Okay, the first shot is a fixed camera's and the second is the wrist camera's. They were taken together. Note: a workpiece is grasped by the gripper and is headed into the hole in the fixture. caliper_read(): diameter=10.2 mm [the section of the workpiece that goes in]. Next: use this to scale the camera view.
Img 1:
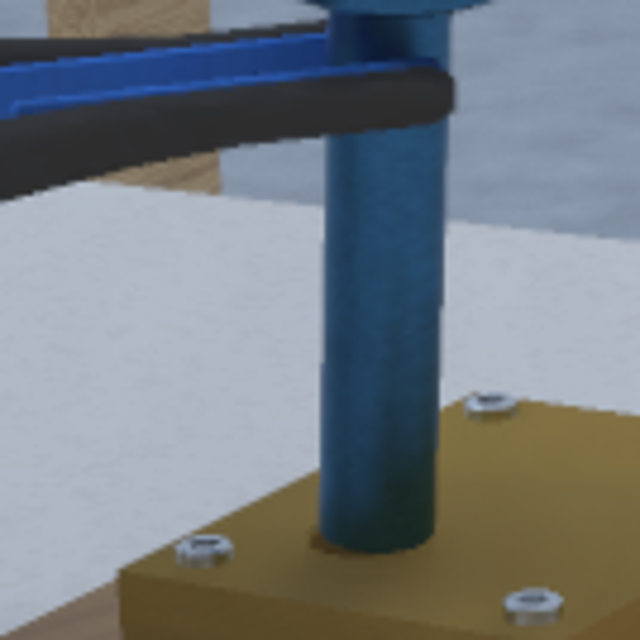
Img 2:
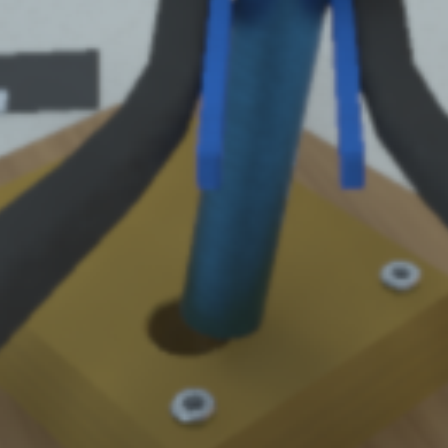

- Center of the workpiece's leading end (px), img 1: [376, 526]
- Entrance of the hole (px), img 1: [367, 534]
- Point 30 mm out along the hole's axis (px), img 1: [349, 201]
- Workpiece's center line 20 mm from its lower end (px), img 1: [382, 316]
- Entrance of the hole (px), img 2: [190, 324]
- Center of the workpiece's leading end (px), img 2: [221, 311]
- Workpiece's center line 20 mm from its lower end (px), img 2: [248, 172]
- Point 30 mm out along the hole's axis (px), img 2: [183, 114]
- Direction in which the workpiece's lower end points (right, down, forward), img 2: [-0.17, 0.89, 0.43]
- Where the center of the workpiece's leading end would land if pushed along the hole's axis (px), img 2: [221, 324]
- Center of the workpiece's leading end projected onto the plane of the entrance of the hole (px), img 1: [377, 547]

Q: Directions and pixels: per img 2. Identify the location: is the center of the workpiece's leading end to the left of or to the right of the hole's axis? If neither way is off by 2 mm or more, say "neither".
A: Right

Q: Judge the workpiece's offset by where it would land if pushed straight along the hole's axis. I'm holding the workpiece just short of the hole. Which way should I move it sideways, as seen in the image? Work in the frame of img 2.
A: Left.

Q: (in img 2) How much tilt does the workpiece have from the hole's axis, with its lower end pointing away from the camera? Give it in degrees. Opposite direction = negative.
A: -1

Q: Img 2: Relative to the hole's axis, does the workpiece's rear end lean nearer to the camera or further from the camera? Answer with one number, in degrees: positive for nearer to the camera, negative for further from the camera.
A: -1
